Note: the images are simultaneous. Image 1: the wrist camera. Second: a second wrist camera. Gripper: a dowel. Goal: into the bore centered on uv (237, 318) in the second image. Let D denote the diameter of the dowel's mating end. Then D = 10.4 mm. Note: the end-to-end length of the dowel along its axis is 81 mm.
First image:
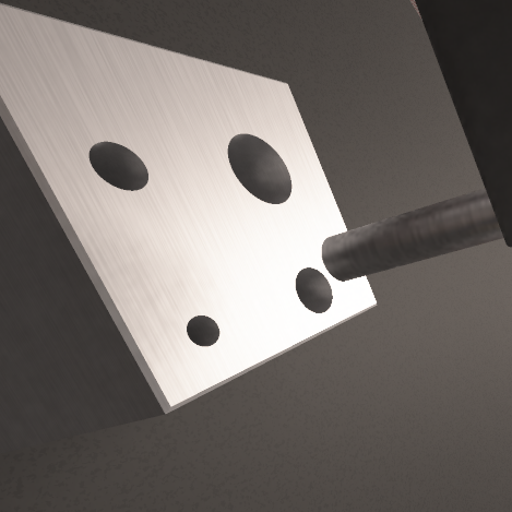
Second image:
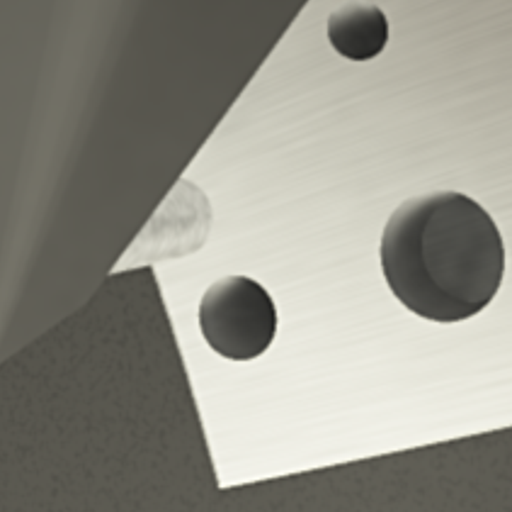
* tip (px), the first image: (335, 259)
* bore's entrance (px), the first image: (314, 290)
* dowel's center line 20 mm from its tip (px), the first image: (413, 237)
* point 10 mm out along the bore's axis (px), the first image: (343, 281)
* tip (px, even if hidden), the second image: (179, 216)
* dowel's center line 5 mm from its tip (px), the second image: (162, 219)
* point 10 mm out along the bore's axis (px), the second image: (213, 324)
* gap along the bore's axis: 22.1 mm
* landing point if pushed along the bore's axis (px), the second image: (236, 216)
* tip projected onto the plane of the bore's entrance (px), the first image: (265, 284)
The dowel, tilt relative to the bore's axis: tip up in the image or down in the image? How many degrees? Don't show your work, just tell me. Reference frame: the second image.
3 deg up
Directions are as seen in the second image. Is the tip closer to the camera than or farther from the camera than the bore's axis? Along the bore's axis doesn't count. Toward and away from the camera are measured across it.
closer
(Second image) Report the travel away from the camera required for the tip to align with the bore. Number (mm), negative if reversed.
2.8
